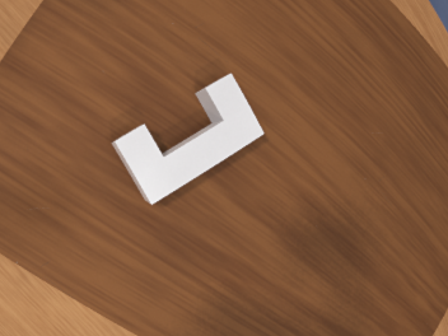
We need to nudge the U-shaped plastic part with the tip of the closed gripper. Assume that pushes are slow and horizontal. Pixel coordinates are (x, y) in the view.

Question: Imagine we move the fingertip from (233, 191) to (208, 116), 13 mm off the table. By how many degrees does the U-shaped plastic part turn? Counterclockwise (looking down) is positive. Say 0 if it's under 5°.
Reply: 35

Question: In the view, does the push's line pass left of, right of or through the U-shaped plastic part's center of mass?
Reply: Right of it

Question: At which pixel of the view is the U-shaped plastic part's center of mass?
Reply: (191, 143)
